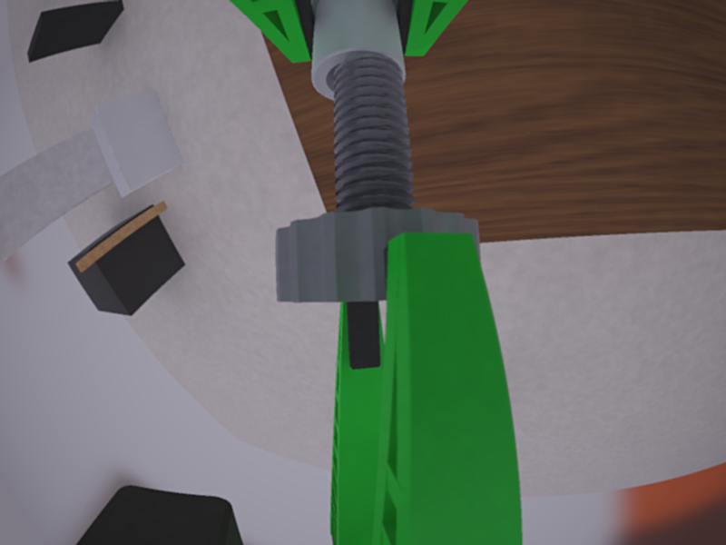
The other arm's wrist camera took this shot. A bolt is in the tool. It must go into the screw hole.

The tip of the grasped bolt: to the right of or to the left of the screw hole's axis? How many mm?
Right, 1.7 mm
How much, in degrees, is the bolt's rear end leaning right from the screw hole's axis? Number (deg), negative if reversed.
0.0
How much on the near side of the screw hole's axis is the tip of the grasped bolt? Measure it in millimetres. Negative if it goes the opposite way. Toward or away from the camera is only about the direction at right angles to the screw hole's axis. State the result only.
4.2
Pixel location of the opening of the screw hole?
(358,80)
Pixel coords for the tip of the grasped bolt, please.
(367,74)
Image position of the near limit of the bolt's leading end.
(367,52)
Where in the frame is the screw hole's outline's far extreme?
(360,97)
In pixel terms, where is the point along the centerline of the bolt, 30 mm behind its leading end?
(377,242)
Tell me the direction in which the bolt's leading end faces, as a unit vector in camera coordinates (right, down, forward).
[-0.04, -1.00, 0.05]
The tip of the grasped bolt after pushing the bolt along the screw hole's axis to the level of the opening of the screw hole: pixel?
(367,65)
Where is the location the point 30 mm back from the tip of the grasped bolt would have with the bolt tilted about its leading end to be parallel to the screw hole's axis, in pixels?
(377,242)
